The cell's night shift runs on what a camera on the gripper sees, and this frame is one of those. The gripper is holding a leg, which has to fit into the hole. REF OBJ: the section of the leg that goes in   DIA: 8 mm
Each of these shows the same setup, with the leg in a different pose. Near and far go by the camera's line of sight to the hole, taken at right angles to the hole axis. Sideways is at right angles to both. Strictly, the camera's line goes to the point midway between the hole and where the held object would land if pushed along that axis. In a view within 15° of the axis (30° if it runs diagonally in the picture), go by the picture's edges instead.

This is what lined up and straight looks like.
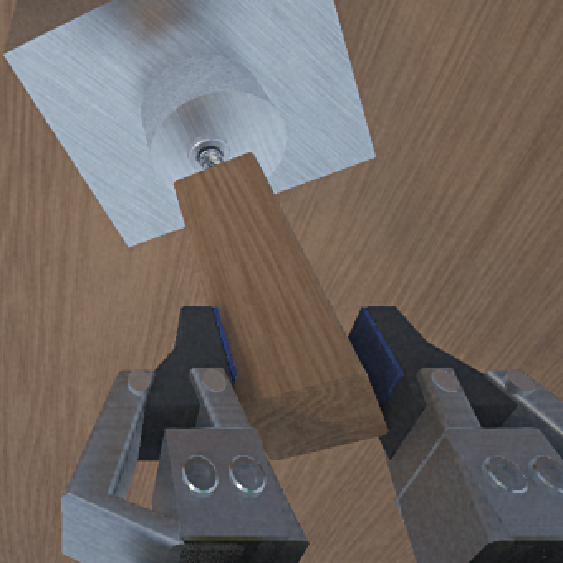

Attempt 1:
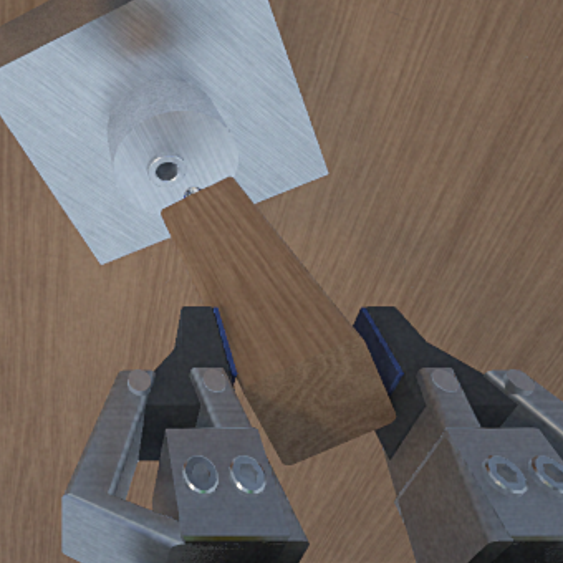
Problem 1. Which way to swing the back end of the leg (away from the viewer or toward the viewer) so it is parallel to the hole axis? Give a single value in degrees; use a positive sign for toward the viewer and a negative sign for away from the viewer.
-8

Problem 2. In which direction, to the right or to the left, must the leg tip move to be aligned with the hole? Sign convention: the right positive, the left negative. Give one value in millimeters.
-6

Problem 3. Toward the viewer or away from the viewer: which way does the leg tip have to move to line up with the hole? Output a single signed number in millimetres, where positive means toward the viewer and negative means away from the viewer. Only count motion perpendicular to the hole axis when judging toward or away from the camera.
6

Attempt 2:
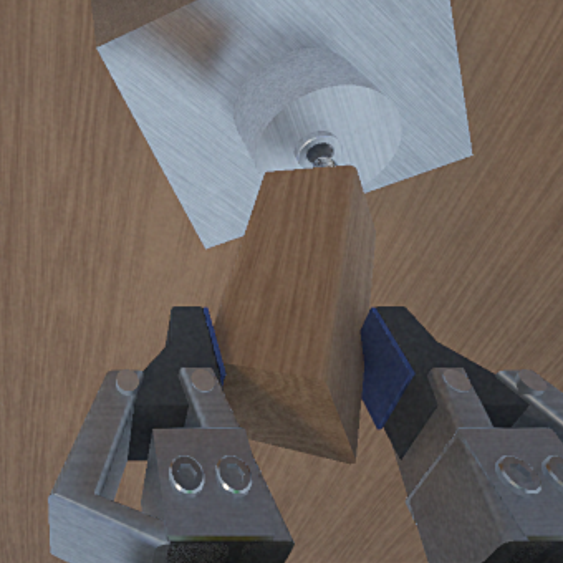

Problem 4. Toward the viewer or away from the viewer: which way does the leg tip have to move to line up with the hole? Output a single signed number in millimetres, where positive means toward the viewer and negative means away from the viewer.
3
